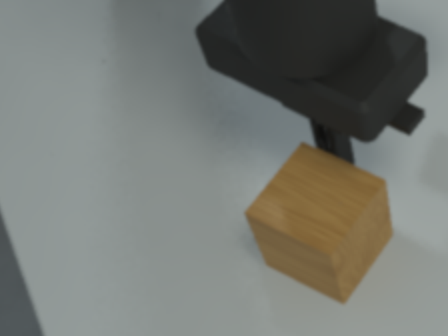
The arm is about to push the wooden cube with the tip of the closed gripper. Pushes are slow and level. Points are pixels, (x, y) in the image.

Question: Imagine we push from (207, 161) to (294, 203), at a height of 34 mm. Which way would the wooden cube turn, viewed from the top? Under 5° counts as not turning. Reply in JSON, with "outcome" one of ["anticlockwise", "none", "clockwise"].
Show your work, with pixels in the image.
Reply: In the image, it goes mostly right.
The center of mass is at (323, 224). Projected to the push's height, it's at (321, 216).
The push's line passes through the center of mass.
Pushing right, through the center of mass, slides it with almost no turn.
Answer: {"outcome": "none"}
